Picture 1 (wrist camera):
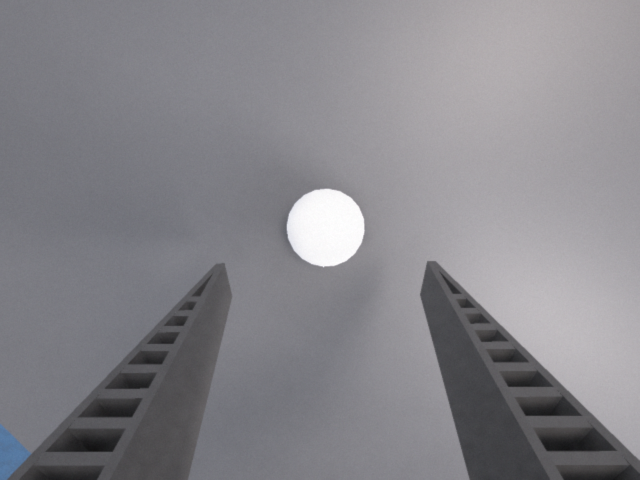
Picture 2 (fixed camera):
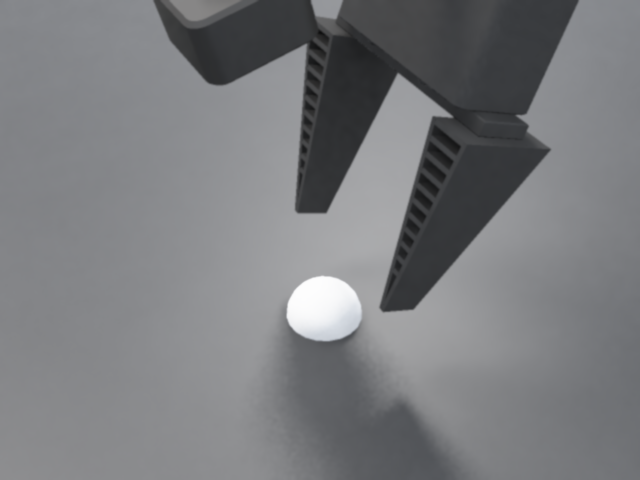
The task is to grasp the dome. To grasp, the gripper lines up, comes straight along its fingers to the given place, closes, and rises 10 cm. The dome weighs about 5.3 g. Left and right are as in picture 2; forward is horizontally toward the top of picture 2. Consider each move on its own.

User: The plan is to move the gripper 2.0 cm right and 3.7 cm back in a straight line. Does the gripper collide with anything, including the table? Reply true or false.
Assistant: false

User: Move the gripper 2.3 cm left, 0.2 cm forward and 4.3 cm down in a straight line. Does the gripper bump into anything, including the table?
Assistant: Yes.
